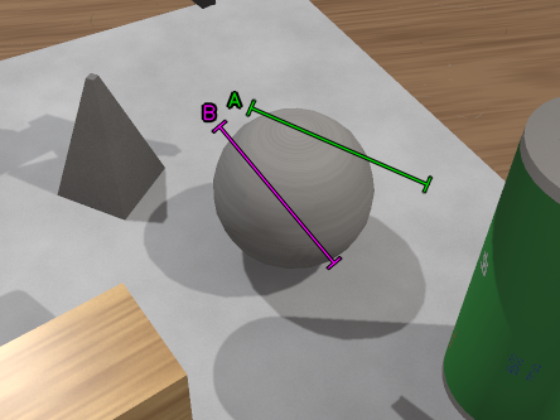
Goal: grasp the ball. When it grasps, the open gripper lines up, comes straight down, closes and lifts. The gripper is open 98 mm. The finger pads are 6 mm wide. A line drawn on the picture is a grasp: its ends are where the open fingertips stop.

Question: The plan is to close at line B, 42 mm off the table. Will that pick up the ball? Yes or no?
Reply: Yes
